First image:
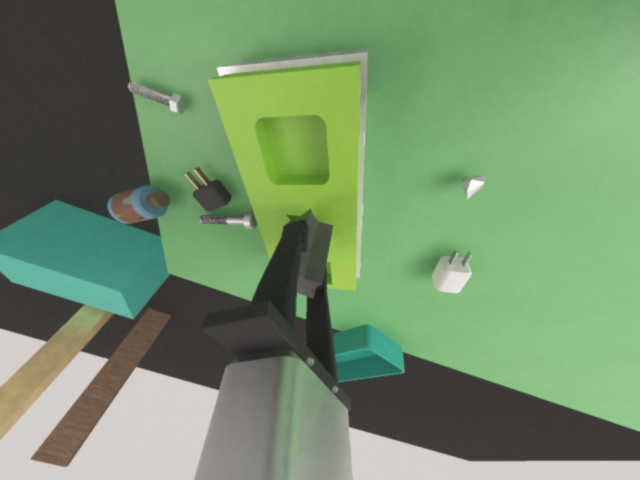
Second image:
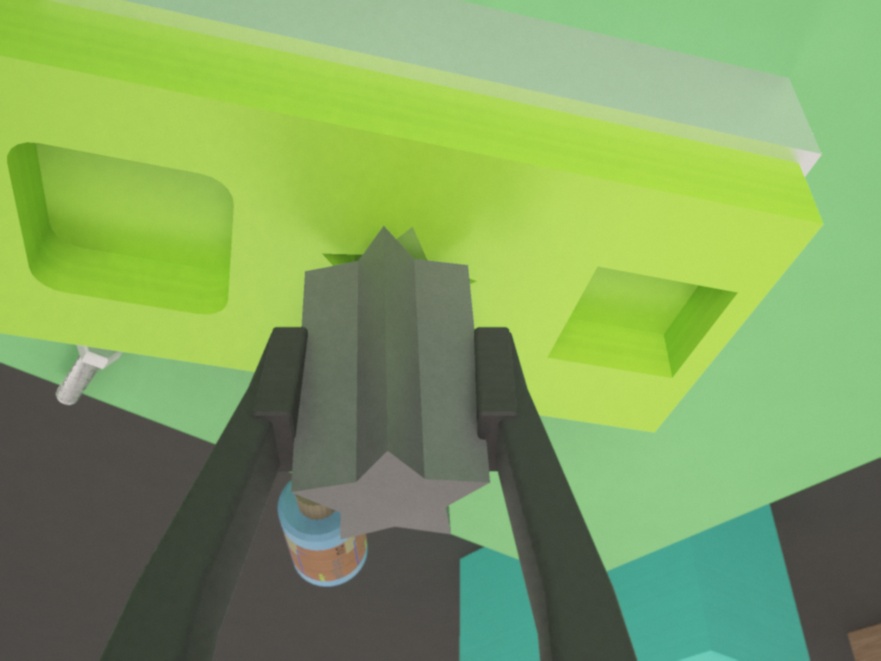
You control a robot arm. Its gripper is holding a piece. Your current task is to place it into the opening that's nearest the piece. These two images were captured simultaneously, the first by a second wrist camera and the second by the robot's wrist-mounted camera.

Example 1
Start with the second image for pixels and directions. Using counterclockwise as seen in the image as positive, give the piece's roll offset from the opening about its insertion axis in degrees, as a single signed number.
13
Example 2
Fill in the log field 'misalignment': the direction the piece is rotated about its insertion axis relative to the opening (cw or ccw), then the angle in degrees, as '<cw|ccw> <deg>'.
ccw 13
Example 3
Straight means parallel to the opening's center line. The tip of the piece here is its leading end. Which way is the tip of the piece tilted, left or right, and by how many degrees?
Left, 4 degrees
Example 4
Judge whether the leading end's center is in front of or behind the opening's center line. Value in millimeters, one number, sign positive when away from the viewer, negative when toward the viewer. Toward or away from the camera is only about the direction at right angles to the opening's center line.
-6.0
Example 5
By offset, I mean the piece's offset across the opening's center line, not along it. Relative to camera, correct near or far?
Far
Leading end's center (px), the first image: (311, 228)
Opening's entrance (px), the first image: (306, 225)
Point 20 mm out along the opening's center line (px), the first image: (300, 242)
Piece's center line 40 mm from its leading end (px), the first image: (300, 270)
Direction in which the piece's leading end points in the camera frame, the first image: [0.16, -0.73, 0.67]
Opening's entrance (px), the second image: (395, 284)
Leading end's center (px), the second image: (388, 285)
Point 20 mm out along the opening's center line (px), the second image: (390, 353)
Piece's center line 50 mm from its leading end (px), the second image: (392, 493)
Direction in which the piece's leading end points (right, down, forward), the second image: [-0.05, -0.79, 0.62]
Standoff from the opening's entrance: 6.0 mm
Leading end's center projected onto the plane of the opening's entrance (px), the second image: (389, 265)
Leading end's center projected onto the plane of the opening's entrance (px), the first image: (312, 223)
